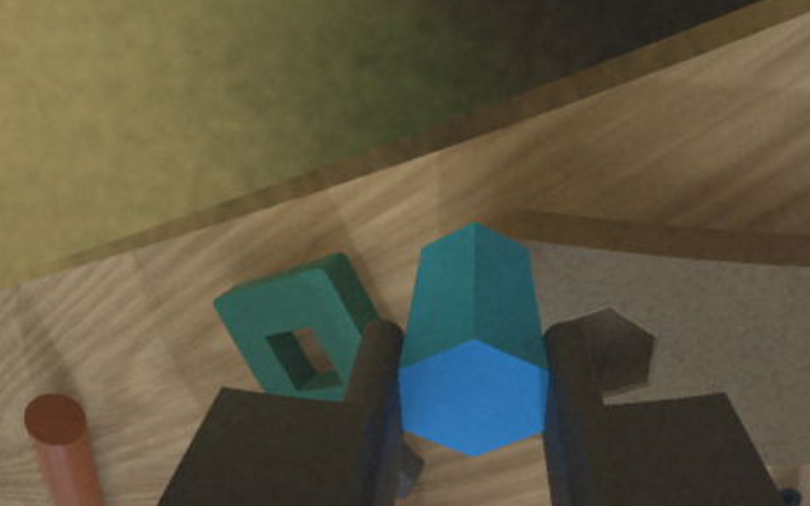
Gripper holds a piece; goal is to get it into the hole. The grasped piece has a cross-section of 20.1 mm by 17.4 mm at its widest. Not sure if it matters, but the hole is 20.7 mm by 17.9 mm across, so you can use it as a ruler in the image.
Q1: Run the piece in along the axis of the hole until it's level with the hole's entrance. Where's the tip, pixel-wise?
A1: (490, 253)

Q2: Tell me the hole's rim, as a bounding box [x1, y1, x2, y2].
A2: [554, 311, 654, 395]

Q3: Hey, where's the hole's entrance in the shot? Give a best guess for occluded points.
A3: (603, 355)

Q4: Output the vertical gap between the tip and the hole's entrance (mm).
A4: 8.5 mm

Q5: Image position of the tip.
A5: (474, 274)

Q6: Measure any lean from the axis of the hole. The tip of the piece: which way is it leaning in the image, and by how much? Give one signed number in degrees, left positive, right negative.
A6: 18.6°

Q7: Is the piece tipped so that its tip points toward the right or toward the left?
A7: Its tip points toward the left.

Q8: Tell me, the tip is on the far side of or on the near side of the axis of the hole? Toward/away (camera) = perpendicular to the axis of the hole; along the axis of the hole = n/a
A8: Near side

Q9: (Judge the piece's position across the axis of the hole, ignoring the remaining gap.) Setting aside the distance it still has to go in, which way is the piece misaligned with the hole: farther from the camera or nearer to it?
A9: Nearer

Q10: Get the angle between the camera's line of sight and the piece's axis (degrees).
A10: 30.0°

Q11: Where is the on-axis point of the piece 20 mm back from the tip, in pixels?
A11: (473, 345)

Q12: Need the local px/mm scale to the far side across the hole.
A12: 4.4
